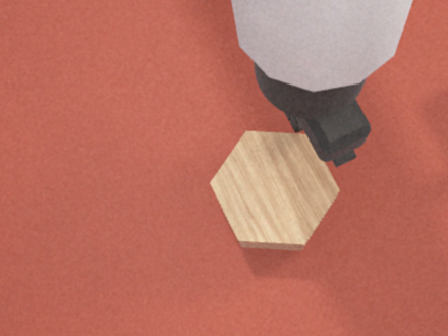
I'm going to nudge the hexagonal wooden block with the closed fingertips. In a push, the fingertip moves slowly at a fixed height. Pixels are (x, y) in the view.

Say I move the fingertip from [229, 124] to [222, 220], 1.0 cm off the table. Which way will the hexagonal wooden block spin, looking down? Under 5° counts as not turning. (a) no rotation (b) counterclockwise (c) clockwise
b
